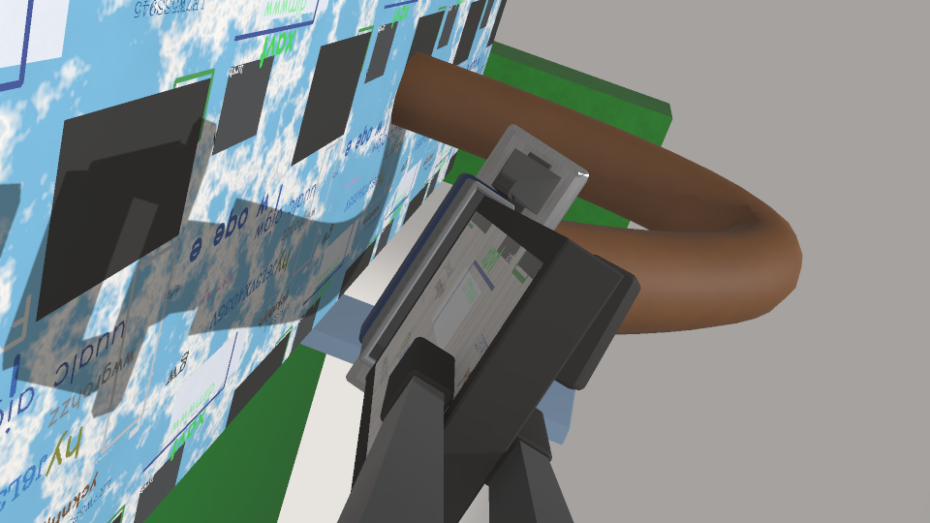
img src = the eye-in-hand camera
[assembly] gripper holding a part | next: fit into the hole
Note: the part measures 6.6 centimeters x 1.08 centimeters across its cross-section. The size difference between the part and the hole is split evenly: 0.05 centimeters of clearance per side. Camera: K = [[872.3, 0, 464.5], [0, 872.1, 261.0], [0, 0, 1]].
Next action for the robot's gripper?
It's lined up and straight, so slide it straight in.

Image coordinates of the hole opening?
(436, 283)

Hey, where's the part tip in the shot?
(440, 295)

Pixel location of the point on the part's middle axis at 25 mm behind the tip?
(444, 309)

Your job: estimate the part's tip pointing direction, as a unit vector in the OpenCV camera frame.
[-0.08, -0.13, 0.99]

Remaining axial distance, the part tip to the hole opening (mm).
Hard to tell when looking along the axis: probably 10 to 40 mm. A look from the side would help.

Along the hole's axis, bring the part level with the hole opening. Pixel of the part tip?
(436, 283)

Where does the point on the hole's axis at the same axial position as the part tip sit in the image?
(440, 295)

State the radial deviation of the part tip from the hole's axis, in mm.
0.0

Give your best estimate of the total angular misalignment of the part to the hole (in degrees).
0
